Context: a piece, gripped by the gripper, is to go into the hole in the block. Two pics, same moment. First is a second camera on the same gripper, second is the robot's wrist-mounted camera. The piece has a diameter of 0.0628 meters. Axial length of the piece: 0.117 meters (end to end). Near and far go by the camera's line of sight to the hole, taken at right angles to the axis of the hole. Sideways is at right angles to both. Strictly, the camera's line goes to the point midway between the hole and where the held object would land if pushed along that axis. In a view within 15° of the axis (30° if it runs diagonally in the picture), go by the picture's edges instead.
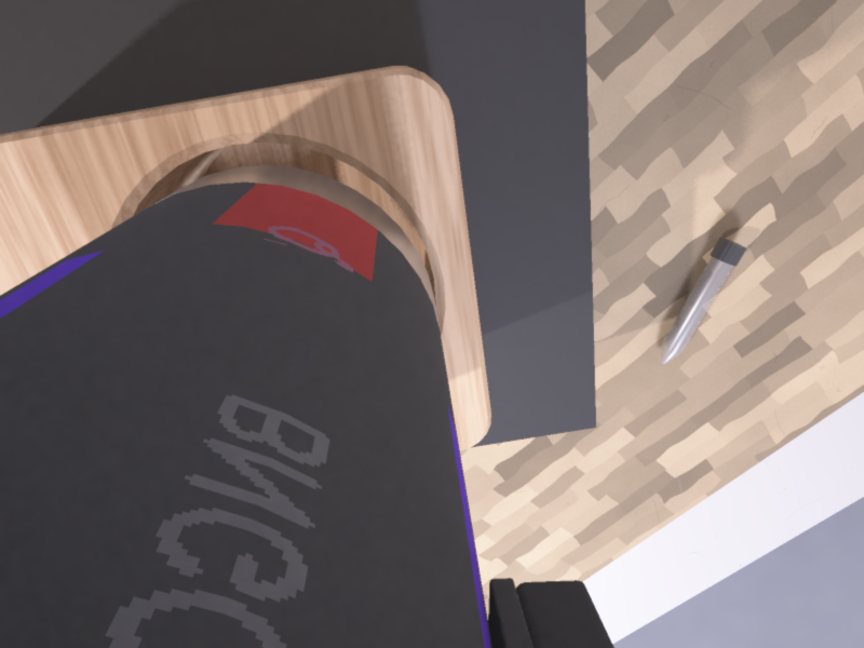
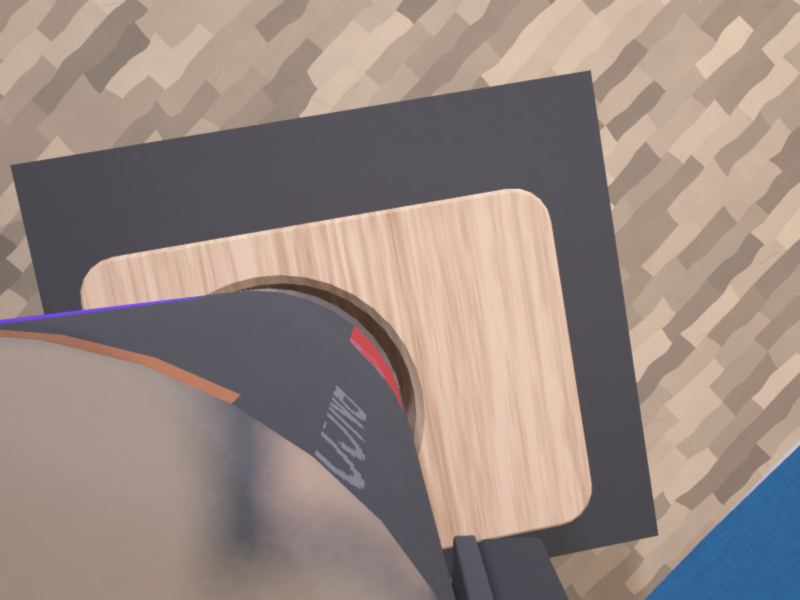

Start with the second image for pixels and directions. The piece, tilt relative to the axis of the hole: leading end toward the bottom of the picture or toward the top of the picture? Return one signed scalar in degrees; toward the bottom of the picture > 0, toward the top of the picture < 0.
0
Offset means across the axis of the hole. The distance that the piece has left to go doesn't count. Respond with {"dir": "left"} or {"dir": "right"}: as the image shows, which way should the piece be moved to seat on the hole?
{"dir": "right"}
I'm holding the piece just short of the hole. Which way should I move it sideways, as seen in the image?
Right.
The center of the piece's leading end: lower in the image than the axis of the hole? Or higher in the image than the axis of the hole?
Higher
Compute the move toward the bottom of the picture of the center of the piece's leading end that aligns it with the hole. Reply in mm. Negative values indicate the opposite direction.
0.9
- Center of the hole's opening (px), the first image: (279, 307)
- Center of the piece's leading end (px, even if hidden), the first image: (284, 319)
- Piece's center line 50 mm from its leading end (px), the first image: (214, 483)
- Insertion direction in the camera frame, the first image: [-0.05, -0.44, 0.90]
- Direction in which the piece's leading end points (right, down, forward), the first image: [-0.06, -0.44, 0.90]
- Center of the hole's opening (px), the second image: (282, 418)
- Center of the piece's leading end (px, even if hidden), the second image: (272, 419)
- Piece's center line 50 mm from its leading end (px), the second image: (206, 516)
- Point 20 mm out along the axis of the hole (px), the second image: (266, 445)
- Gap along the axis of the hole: 3.8 mm
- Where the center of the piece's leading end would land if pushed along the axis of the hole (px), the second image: (275, 415)
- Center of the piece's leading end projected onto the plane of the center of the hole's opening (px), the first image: (287, 311)
